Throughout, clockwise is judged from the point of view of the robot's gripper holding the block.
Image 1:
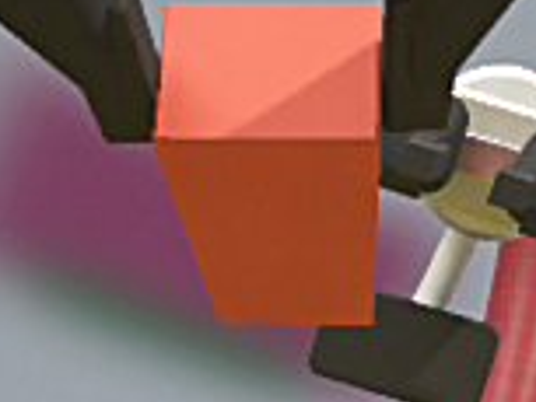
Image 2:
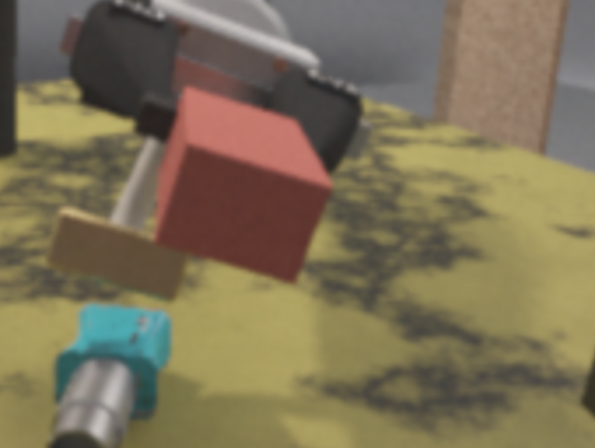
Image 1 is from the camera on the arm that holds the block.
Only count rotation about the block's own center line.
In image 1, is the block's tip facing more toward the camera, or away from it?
Away
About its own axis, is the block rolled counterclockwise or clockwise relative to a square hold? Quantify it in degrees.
Clockwise, 3°
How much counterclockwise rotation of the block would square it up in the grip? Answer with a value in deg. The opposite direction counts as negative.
3
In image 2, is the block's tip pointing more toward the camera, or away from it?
Toward
